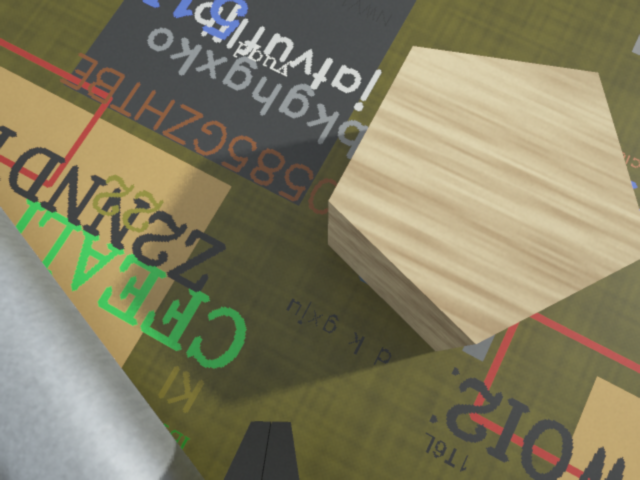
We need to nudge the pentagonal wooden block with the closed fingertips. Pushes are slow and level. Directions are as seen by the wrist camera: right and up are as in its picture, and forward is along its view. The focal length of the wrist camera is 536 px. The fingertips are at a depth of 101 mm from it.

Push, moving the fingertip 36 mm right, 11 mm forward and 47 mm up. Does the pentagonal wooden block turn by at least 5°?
Yes

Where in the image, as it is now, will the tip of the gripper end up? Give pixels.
(447, 191)

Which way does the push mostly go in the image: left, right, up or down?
up

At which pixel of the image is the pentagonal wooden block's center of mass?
(468, 205)

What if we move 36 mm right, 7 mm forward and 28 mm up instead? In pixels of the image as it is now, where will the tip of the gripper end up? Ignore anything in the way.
(455, 282)

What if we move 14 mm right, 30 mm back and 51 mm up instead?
(356, 134)

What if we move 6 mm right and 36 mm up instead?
(303, 244)

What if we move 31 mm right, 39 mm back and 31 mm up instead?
(506, 290)
